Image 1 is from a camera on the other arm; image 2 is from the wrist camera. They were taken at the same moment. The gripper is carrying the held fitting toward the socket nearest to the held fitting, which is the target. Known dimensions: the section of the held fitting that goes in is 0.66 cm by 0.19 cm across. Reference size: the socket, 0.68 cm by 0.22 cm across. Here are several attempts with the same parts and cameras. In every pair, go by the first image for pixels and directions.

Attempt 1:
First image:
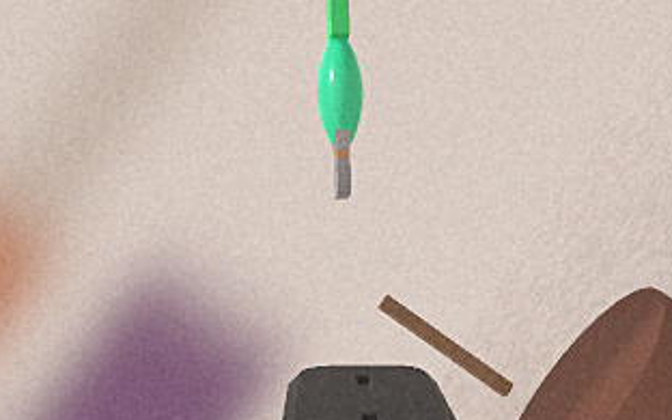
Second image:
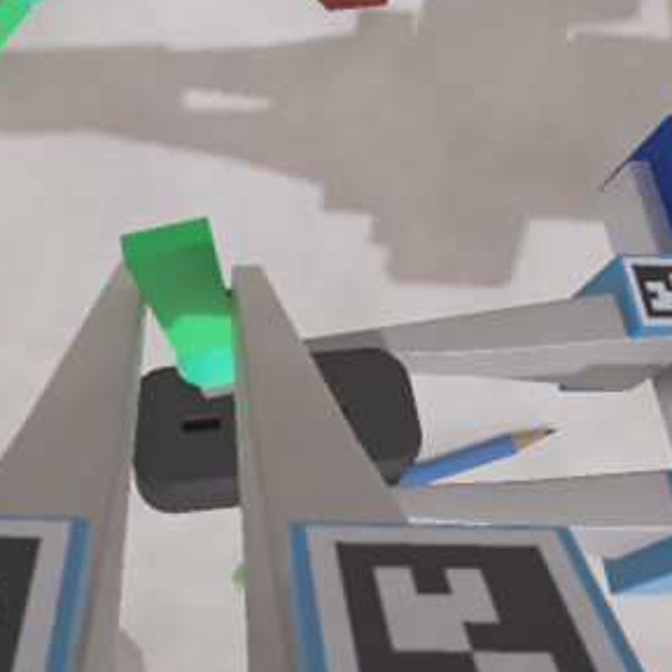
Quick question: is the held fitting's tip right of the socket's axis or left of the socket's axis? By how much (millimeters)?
left, 3 mm
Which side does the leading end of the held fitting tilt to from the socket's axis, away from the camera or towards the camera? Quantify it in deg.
towards, 9°

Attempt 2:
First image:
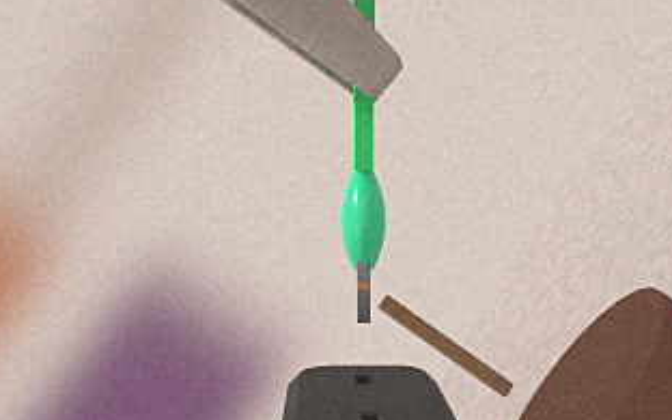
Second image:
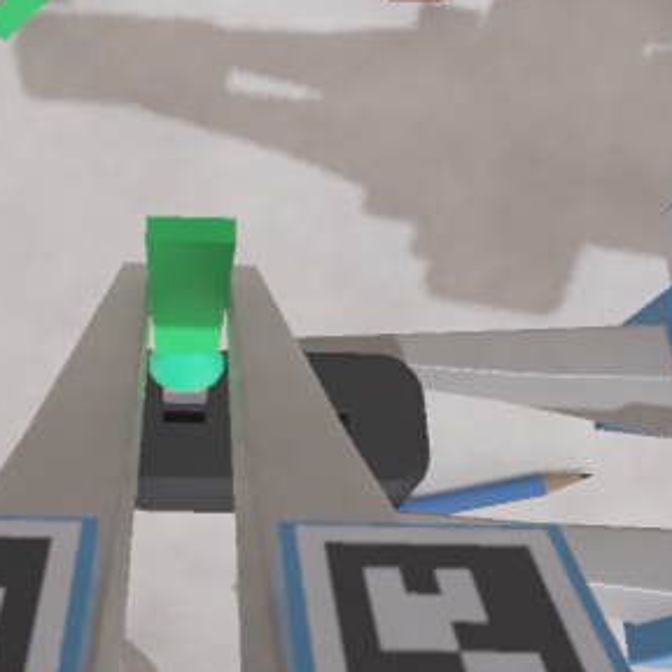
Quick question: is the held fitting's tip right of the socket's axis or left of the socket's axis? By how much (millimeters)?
0 mm
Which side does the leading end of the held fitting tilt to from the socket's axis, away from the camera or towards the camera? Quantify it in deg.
0°
